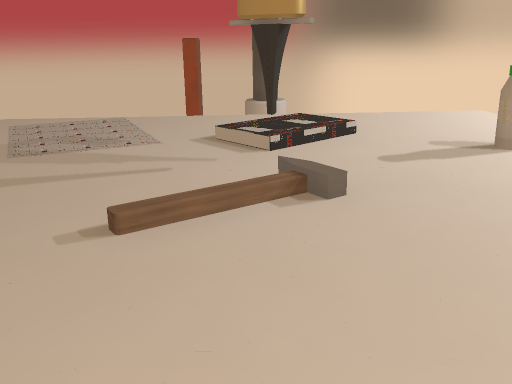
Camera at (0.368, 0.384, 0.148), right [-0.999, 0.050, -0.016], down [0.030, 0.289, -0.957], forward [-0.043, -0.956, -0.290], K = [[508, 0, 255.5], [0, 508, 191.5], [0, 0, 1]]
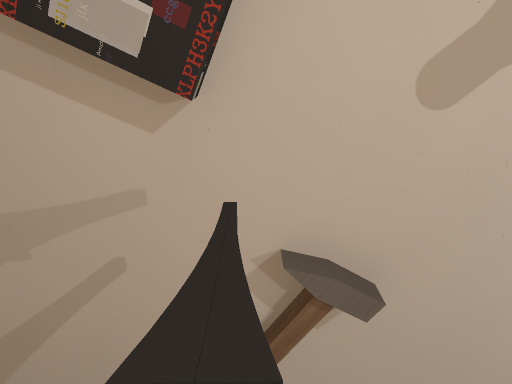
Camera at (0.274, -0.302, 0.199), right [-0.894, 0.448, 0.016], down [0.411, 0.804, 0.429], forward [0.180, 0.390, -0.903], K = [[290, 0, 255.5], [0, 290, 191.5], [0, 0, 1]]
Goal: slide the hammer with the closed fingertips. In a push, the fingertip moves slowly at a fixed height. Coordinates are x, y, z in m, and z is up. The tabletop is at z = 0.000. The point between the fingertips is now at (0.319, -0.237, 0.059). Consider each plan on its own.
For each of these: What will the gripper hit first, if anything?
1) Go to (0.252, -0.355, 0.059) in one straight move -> Nothing
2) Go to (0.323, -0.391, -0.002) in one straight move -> The book
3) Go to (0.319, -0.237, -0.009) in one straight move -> The table
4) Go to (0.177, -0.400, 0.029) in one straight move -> Nothing
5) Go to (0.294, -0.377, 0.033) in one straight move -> Nothing
